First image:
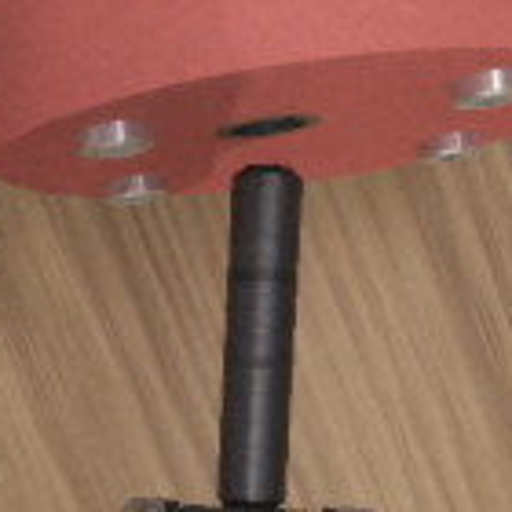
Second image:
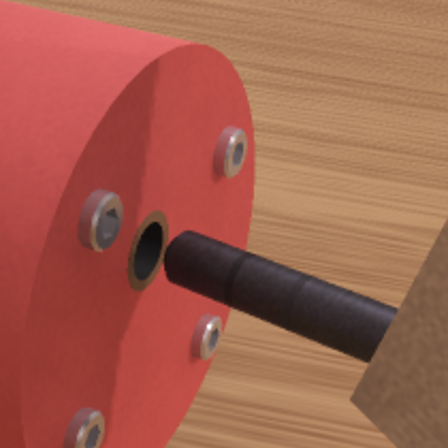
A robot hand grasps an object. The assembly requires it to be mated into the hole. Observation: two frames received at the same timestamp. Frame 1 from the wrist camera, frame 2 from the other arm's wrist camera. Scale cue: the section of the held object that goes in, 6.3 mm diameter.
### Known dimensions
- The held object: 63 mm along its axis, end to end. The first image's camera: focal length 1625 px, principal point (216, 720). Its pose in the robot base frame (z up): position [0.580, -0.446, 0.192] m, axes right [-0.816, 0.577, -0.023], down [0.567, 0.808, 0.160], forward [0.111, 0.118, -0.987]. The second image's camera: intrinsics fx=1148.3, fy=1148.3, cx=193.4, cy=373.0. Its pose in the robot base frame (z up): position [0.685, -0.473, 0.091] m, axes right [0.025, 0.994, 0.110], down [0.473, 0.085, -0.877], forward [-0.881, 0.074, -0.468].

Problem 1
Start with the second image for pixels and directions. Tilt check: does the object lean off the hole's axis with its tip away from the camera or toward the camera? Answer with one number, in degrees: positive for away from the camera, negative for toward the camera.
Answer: +9

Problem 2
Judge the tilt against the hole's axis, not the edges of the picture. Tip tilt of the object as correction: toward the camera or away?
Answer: As correction, the tip should be tilted 9° toward the camera.

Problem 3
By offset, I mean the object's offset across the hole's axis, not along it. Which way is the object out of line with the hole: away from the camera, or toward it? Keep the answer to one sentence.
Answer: It is out of line toward the camera.

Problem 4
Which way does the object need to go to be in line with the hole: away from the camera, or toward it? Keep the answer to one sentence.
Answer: It needs to go away from the camera.

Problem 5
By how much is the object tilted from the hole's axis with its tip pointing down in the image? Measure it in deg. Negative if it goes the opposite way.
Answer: -4

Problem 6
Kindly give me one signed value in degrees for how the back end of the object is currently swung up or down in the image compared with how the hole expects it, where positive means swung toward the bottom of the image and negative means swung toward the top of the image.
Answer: +4°
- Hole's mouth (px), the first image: (267, 126)
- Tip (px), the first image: (268, 168)
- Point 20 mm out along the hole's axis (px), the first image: (293, 356)
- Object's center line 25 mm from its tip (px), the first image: (253, 454)
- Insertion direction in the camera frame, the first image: [-0.12, -0.98, -0.16]
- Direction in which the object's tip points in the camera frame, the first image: [0.05, -0.99, -0.16]
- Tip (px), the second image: (175, 254)
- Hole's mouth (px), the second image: (148, 251)
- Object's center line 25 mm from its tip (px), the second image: (368, 330)
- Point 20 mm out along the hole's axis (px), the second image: (309, 299)
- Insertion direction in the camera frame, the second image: [-0.89, -0.30, 0.35]
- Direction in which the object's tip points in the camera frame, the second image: [-0.80, -0.36, 0.48]
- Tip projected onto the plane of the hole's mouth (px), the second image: (147, 245)
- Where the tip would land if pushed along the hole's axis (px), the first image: (263, 125)

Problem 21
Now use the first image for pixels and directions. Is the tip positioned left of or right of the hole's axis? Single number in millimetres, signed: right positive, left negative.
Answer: -0.4
